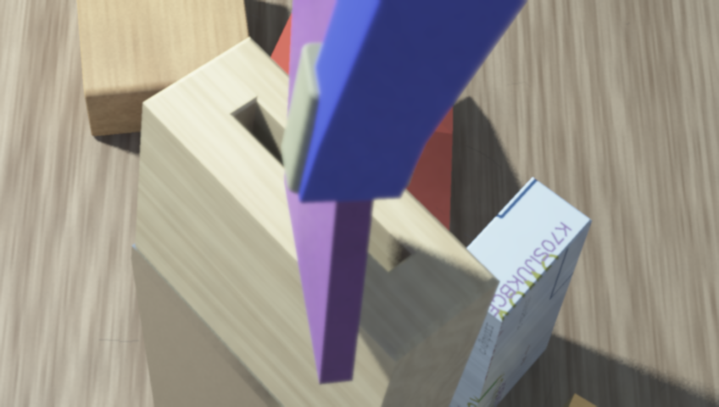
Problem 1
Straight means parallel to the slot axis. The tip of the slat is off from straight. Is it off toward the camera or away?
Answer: toward
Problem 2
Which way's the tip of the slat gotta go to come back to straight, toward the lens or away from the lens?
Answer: Away
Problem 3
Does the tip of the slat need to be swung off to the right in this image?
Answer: No.
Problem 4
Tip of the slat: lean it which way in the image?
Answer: Left
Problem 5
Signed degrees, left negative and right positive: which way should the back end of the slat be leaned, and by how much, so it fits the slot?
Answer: +5°
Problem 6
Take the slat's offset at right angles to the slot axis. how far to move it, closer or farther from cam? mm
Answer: farther, 27.7 mm
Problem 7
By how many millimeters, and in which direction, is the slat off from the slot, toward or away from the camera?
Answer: 27.7 mm toward the camera
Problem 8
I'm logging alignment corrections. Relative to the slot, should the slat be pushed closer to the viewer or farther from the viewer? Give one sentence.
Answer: It should be pushed farther from the viewer.
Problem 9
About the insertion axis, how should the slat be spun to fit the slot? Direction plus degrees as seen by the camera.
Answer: CCW 34°
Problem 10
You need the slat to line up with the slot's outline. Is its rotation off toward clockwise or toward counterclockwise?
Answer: It's off toward clockwise.
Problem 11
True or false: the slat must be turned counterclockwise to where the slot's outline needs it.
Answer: True
